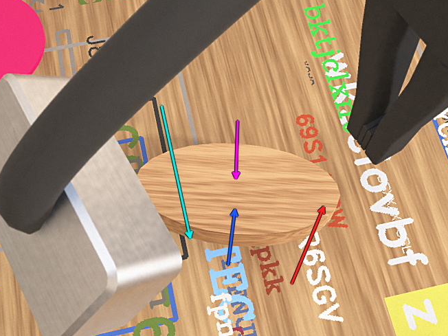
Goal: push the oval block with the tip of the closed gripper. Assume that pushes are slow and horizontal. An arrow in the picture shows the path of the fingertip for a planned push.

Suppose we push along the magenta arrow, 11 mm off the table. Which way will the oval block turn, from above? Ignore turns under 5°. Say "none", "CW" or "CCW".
none

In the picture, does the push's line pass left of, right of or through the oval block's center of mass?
Through it

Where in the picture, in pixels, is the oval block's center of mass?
(236, 194)

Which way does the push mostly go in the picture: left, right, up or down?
down
